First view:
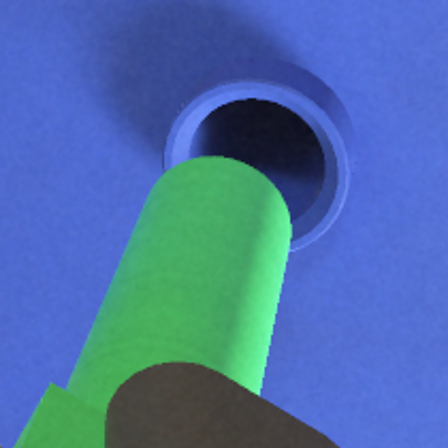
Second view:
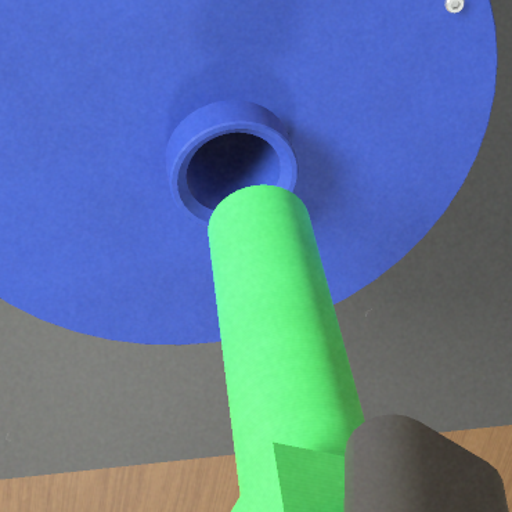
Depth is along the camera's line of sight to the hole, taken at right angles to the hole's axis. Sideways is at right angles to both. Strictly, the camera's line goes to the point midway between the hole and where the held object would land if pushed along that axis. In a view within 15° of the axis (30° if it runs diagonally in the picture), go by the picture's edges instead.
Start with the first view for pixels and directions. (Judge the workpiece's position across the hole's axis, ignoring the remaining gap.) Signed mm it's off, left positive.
2 mm

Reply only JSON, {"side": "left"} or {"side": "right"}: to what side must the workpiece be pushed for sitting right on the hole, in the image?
{"side": "right"}

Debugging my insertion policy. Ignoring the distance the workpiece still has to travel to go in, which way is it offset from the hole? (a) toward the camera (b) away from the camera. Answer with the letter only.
b

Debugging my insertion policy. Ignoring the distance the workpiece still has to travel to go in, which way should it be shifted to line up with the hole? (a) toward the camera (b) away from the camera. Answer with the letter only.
a

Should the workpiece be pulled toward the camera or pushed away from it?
pulled

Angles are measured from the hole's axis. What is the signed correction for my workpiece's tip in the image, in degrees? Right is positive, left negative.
3°

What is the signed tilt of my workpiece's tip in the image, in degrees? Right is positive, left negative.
-3°
